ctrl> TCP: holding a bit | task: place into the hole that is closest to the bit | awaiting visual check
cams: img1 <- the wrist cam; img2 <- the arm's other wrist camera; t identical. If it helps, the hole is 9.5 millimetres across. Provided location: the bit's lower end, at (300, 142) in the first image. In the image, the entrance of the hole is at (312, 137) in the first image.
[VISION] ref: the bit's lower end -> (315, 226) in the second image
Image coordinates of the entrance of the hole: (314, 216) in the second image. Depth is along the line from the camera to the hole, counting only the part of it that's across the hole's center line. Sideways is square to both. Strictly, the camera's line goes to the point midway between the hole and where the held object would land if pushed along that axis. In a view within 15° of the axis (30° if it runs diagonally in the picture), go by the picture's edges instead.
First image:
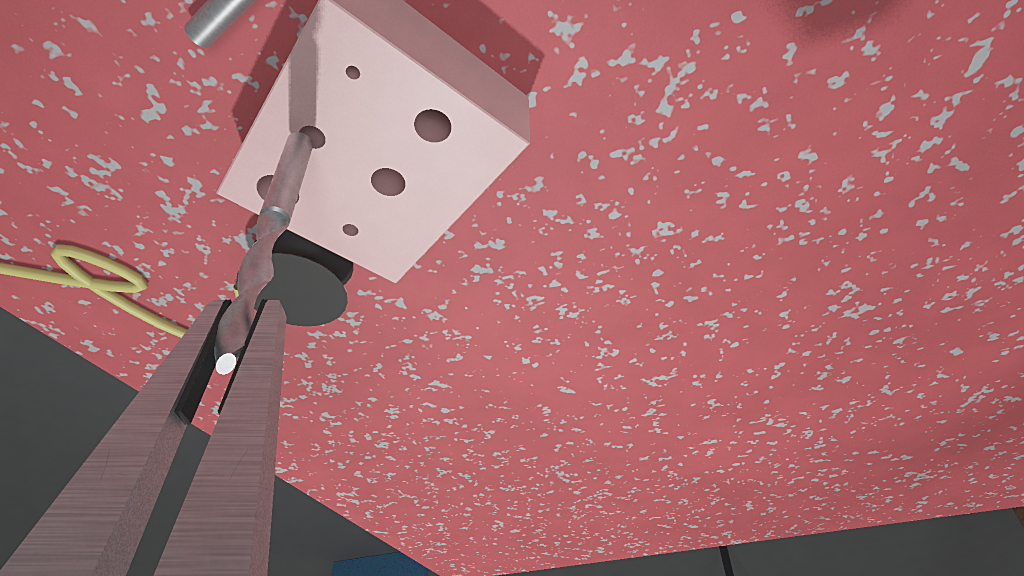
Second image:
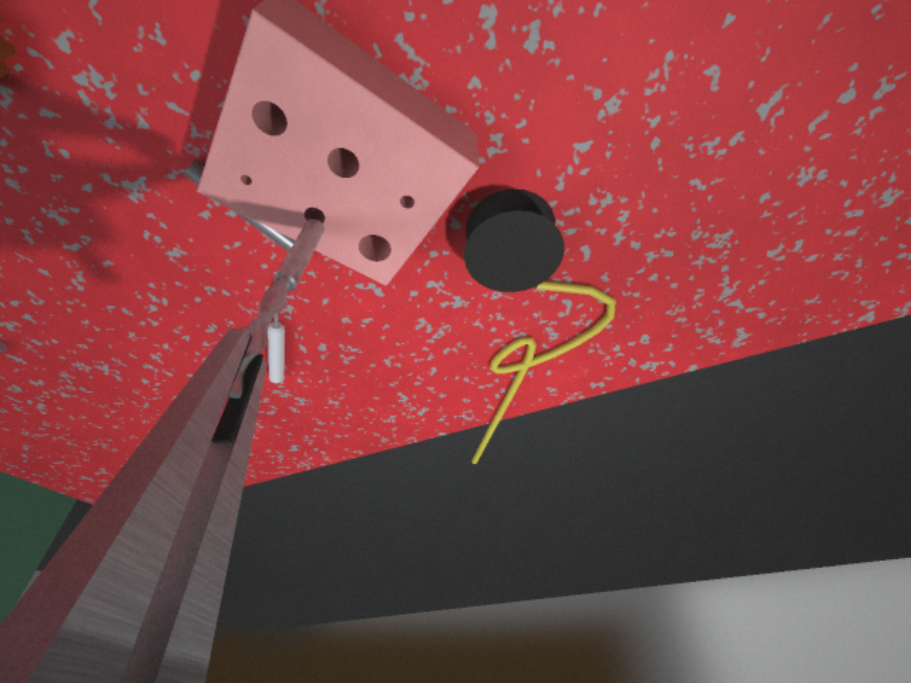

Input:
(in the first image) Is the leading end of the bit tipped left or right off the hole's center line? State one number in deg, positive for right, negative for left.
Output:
-3

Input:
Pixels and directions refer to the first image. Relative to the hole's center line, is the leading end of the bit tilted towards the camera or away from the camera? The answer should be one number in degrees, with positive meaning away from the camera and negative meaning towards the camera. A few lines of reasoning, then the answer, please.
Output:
If it were straight, the bit would be seen about 38° from end-on
It's seen about 33° from end-on
Its back end leans 38 - 33 = 5° towards the camera, so its leading end points away from the camera
So: 5
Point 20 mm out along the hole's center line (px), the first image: (298, 170)
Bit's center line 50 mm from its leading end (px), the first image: (270, 230)
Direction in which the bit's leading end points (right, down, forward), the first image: [-0.08, -0.71, 0.70]
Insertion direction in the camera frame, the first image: [0.00, -0.74, 0.67]
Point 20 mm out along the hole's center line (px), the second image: (305, 242)
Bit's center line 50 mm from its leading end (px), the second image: (280, 291)
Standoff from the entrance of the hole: 3.1 mm
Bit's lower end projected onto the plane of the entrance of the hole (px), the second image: (316, 222)
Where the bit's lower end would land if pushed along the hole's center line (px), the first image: (302, 137)

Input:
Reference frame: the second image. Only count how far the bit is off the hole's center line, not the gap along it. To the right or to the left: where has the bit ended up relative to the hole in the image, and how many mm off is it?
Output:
To the right, 1.8 mm
